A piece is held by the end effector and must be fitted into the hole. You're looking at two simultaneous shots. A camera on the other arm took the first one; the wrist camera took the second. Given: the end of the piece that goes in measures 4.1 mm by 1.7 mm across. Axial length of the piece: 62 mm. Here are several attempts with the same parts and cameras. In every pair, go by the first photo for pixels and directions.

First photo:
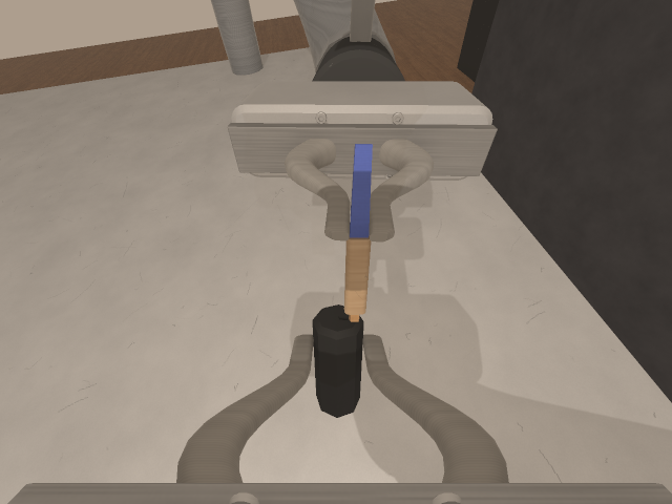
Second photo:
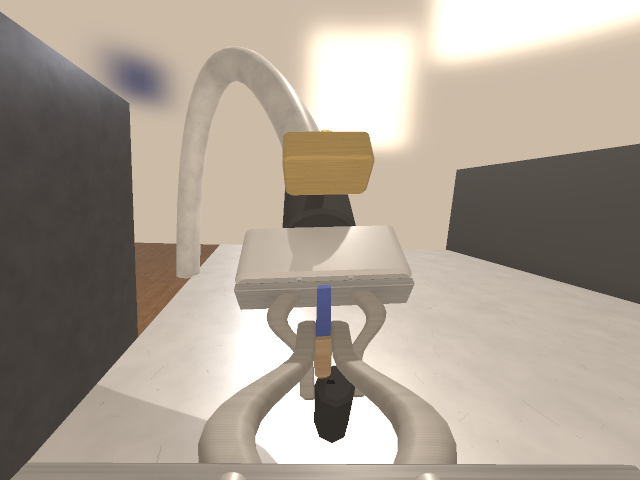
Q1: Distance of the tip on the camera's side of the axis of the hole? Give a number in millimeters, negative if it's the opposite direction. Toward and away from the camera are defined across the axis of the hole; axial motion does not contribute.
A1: 2.0

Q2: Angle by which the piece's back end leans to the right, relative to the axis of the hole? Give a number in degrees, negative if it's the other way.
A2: 0.9

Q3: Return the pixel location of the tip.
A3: (354, 320)

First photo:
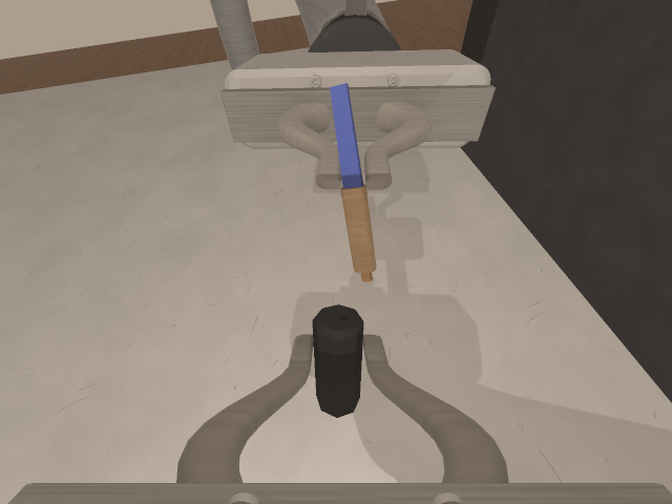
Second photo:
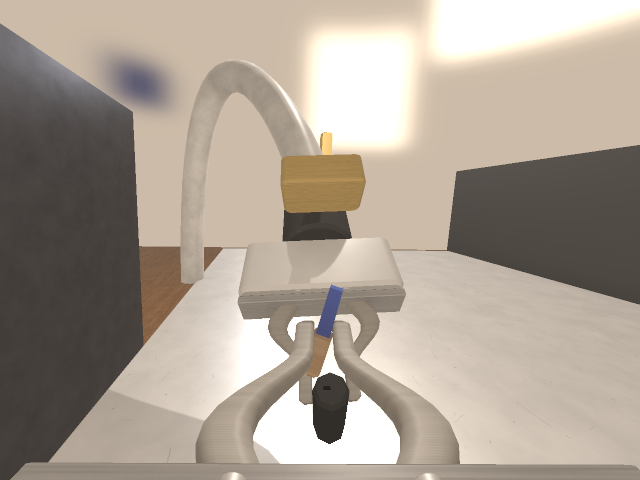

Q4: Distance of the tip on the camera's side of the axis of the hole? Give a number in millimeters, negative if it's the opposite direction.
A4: -2.0

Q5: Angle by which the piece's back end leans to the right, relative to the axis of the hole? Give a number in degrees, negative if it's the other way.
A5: -9.5

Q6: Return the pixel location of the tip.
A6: (366, 280)

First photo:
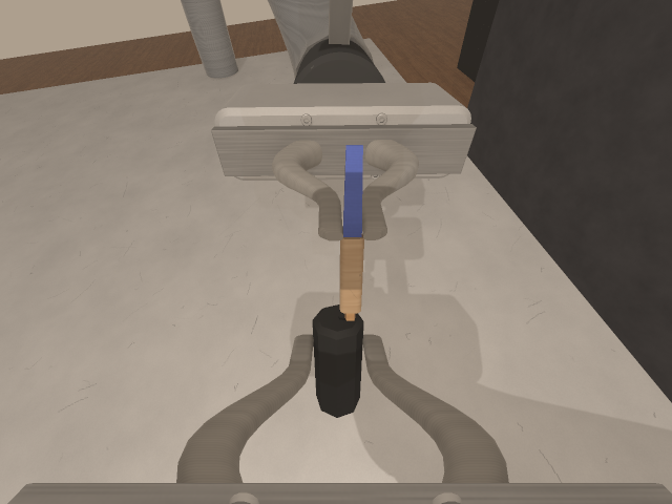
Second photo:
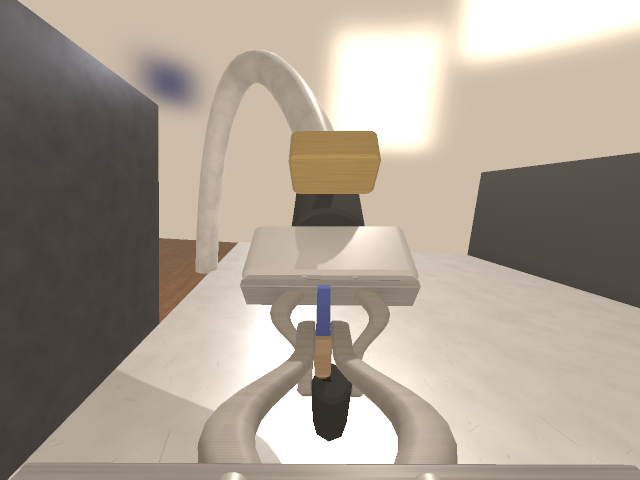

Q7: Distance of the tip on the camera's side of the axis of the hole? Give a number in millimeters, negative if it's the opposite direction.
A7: 1.0

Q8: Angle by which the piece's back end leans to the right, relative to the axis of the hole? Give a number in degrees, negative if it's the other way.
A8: 0.0

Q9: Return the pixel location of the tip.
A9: (350, 319)

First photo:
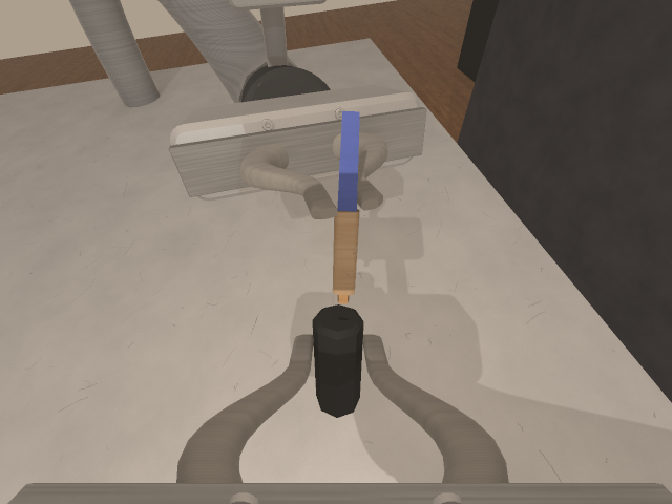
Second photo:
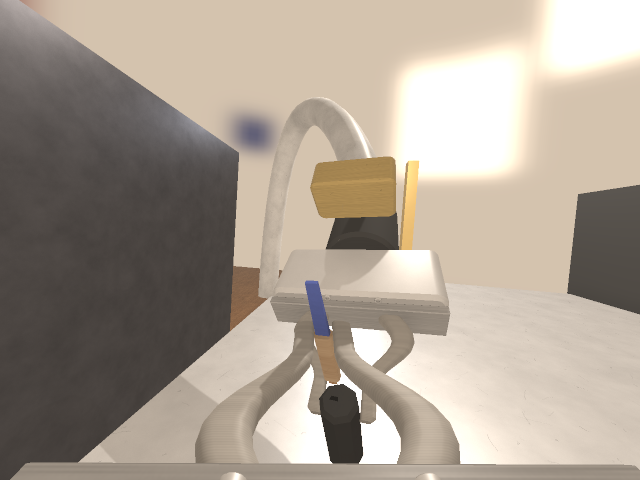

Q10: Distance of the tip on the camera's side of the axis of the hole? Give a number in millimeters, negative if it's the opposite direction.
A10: 2.3

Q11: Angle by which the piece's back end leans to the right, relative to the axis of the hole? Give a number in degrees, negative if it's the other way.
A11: 1.5

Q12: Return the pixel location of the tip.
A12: (343, 302)

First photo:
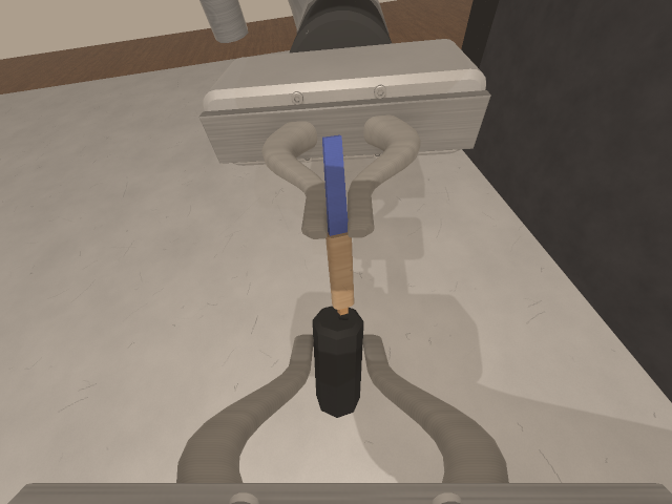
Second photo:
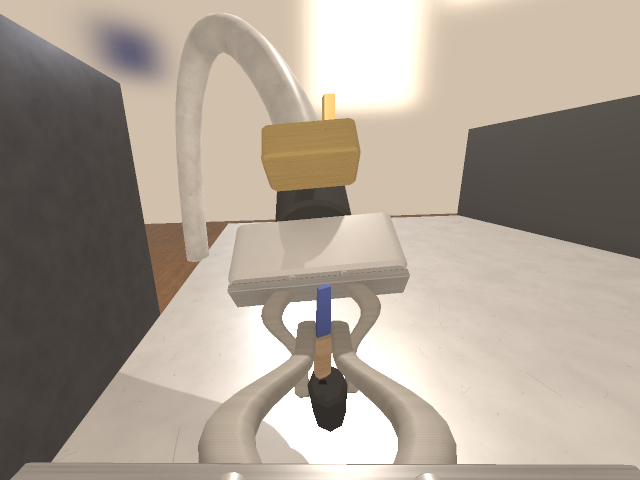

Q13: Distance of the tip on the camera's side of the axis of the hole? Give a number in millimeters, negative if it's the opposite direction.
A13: 1.3

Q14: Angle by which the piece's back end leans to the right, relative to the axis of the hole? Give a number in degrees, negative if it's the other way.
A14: -3.2

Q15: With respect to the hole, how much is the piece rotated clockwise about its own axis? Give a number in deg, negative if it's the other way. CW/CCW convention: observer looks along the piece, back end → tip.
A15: -21.1

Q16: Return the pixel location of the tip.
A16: (343, 312)
